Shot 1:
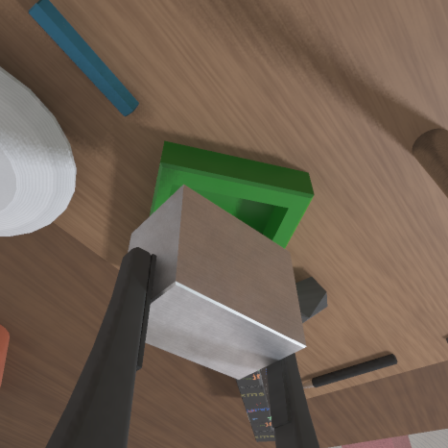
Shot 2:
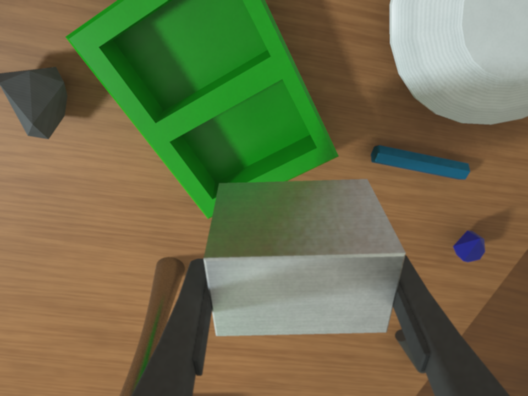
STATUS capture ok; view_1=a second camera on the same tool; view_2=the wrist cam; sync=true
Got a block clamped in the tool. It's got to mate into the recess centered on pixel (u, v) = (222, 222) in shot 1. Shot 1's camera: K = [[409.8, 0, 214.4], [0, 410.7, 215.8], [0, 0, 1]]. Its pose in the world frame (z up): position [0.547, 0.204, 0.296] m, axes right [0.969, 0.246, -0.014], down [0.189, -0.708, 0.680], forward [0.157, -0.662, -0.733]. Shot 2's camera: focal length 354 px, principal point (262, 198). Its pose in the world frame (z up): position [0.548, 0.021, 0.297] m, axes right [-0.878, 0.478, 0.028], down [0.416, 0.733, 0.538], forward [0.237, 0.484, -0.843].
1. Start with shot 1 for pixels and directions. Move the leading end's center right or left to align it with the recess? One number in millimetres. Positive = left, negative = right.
-3.9
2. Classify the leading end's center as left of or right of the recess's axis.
left
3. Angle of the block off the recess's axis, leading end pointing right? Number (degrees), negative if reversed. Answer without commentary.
-1
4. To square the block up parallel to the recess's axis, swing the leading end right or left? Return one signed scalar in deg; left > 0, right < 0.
-1
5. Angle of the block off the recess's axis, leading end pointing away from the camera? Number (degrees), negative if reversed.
-1
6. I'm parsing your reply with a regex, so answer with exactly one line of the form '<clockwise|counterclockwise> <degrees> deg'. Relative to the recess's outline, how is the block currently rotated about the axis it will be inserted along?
clockwise 27 deg
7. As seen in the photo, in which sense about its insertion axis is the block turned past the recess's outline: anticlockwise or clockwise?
clockwise
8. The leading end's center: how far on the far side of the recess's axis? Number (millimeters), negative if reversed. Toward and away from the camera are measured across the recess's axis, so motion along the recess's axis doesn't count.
-22.6
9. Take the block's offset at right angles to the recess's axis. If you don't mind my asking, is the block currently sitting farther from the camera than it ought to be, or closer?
closer
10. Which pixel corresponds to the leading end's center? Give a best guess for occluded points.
(212, 242)
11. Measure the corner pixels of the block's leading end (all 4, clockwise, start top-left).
(133, 232), (184, 184), (287, 251), (234, 286)
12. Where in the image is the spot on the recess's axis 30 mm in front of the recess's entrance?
(222, 272)
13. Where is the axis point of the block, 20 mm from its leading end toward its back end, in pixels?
(212, 285)
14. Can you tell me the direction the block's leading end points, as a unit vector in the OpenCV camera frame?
[0.00, -0.70, 0.72]
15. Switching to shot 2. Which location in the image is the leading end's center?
(292, 216)
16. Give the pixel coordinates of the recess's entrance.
(244, 144)
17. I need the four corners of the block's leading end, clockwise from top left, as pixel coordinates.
(221, 183), (365, 179), (355, 246), (228, 249)
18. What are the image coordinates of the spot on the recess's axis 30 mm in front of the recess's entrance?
(242, 179)
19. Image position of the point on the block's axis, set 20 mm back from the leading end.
(296, 251)
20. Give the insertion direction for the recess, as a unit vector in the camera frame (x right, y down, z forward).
[-0.03, -0.54, 0.84]
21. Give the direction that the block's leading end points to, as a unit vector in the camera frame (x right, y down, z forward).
[0.00, -0.53, 0.85]
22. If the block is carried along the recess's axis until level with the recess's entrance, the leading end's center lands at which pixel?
(284, 173)
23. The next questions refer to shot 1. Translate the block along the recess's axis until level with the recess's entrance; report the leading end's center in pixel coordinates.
(214, 185)
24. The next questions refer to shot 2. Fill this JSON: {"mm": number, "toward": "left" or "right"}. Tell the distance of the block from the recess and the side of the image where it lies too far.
{"mm": 17.1, "toward": "right"}
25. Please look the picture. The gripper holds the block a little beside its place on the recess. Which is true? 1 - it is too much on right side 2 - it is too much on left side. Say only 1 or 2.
1
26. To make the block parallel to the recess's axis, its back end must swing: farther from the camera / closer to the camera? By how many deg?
1 deg farther
